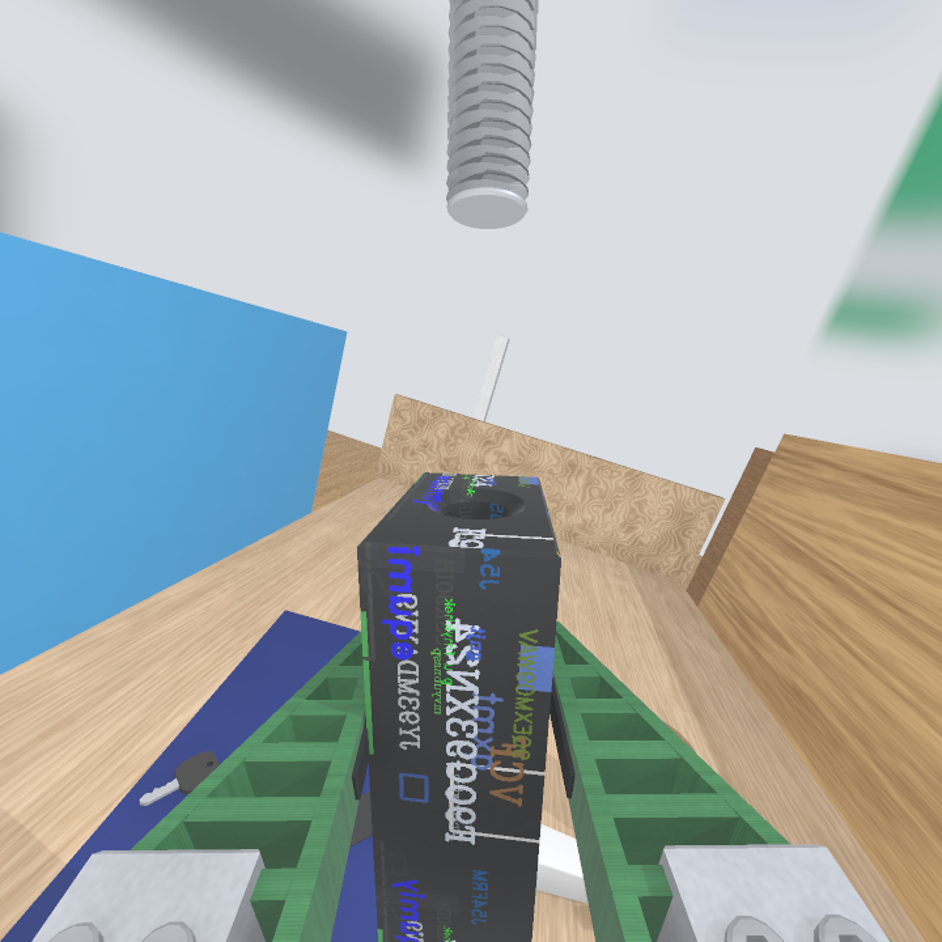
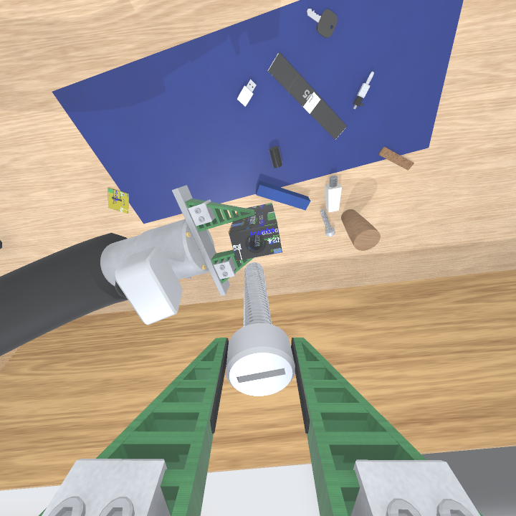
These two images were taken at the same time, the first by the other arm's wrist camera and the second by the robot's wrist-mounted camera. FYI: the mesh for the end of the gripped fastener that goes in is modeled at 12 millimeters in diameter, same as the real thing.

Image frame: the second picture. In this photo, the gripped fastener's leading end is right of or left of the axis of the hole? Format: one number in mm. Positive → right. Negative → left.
-0.2
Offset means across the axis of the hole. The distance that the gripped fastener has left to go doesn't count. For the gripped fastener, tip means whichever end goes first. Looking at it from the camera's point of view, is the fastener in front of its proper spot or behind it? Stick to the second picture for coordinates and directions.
behind
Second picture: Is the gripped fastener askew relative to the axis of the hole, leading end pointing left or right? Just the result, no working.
Left
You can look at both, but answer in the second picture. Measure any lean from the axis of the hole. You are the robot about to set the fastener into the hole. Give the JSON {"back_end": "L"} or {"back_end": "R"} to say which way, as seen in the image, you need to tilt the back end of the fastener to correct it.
{"back_end": "L"}
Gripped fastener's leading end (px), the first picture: (486, 213)
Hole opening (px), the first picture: (476, 502)
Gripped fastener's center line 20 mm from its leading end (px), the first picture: (492, 51)
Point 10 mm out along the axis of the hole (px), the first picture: (477, 444)
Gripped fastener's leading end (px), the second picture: (254, 270)
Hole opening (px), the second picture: (255, 243)
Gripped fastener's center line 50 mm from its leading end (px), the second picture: (257, 327)
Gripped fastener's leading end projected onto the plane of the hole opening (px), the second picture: (255, 244)
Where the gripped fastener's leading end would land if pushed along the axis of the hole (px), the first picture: (479, 502)
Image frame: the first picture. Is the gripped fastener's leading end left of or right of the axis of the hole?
Right
